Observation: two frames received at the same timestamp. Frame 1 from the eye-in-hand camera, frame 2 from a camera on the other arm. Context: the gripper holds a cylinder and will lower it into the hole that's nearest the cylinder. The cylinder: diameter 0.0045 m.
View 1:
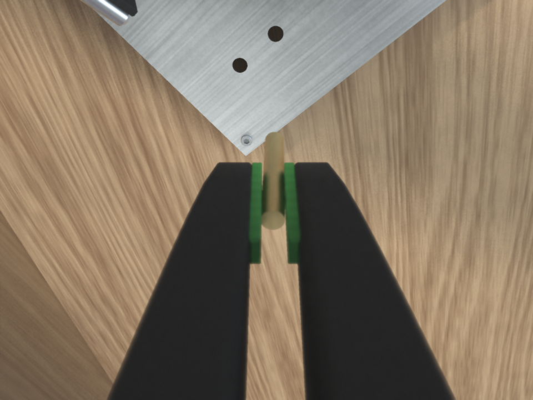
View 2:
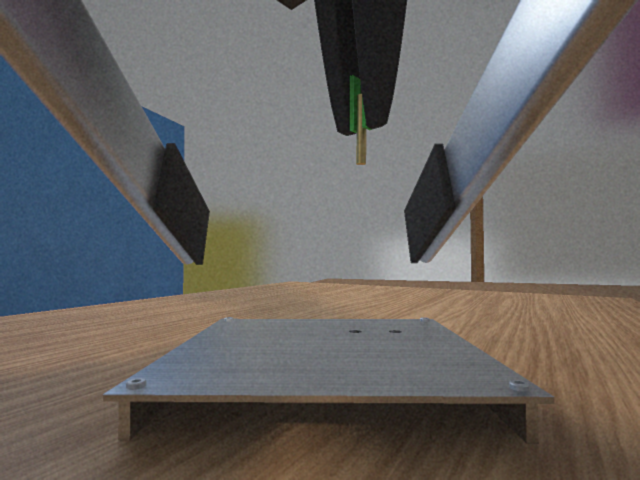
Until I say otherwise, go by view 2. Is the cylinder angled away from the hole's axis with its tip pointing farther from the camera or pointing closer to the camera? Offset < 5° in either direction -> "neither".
neither
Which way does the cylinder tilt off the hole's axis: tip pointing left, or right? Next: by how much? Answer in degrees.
1° left
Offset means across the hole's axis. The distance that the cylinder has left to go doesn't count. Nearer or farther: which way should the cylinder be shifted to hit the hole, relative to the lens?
Nearer
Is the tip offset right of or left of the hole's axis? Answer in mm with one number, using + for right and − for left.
2.9
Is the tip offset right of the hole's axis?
yes
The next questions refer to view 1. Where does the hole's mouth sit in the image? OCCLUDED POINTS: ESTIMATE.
(275, 33)
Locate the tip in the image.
(274, 140)
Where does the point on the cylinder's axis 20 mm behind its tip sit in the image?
(273, 187)
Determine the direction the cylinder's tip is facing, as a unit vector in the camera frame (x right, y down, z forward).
[0.02, -0.58, 0.81]
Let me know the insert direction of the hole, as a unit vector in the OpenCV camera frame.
[0.00, -0.58, 0.81]
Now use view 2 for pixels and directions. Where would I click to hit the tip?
(361, 164)
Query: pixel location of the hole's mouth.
(355, 331)
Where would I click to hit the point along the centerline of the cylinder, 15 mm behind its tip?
(361, 130)
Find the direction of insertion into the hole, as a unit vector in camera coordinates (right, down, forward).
[0.00, 1.00, -0.03]
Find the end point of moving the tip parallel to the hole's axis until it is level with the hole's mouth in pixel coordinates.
(361, 330)
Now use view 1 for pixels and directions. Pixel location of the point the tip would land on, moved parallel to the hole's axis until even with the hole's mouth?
(271, 42)
